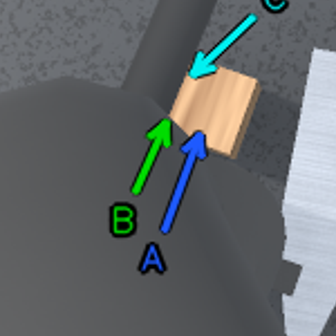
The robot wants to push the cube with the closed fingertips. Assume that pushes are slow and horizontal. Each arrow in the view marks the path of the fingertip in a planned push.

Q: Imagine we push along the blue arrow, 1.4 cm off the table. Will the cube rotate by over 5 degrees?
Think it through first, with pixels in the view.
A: The push goes from (164, 229) to (199, 135).
In the view, it goes mostly up.
The center of mass is at (209, 107).
The push's line passes through the center of mass.
Pushing up, through the center of mass, slides it with almost no turn.
Answer: No.
